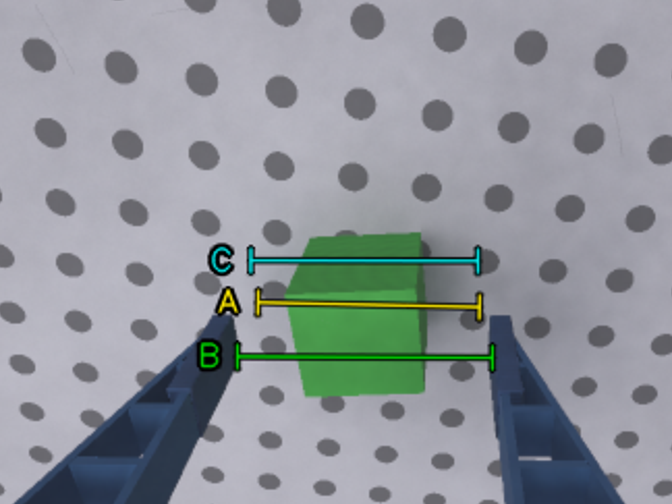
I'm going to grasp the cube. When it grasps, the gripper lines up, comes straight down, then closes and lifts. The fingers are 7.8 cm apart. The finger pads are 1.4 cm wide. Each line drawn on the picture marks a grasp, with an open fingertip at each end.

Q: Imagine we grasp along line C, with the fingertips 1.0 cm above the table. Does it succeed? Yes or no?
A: Yes
